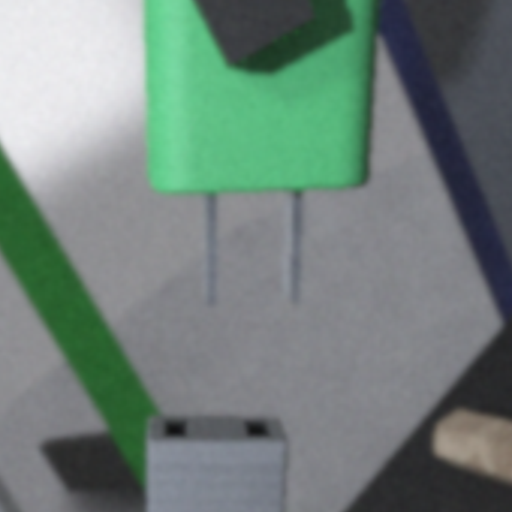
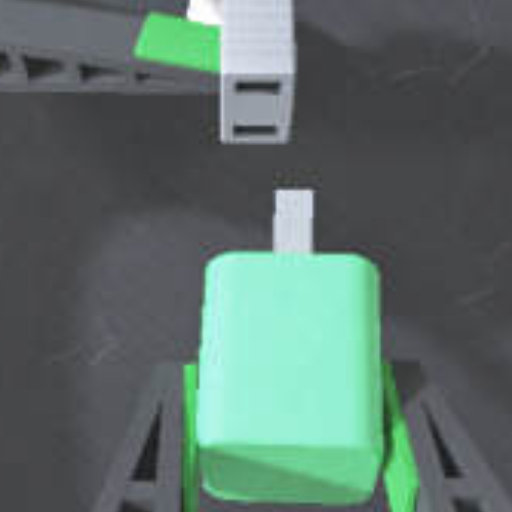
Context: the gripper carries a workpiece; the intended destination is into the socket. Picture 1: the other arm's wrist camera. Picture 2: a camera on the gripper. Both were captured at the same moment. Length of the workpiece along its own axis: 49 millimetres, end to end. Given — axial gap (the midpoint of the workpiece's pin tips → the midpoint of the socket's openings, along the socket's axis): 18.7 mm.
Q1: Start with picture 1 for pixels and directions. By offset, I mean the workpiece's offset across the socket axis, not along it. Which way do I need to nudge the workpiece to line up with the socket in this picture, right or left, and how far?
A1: Left, 4.7 mm
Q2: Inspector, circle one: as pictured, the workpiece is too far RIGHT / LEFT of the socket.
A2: Right
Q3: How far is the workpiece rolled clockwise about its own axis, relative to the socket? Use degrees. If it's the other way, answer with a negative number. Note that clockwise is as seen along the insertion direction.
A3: -4
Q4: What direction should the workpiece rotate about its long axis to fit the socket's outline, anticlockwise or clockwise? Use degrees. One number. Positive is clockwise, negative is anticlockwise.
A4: 4
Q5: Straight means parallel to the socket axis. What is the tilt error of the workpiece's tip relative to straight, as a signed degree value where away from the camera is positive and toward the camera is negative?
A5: +3°
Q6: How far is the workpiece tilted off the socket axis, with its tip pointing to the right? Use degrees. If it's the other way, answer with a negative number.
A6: 1
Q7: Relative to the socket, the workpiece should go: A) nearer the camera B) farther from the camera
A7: A
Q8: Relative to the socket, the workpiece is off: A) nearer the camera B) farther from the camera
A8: B
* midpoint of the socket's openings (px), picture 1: [216, 428]
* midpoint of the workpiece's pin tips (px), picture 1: [250, 300]
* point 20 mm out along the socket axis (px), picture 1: [219, 299]
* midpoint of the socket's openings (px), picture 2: [256, 110]
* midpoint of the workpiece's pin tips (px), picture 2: [293, 211]
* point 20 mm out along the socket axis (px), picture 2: [256, 201]
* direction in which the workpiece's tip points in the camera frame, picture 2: [0.06, -0.88, 0.48]
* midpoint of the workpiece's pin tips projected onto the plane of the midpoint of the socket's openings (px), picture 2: [291, 127]
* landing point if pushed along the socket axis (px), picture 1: [246, 415]
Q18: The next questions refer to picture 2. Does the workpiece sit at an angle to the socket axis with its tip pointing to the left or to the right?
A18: right
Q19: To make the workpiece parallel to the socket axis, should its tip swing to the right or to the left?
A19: left
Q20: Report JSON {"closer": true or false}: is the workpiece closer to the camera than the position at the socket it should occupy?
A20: {"closer": false}
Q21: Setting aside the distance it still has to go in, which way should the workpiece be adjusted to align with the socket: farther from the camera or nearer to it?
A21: Nearer
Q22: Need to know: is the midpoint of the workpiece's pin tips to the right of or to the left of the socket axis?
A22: right
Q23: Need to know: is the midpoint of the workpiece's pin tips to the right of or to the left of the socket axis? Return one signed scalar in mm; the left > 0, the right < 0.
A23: -6.6
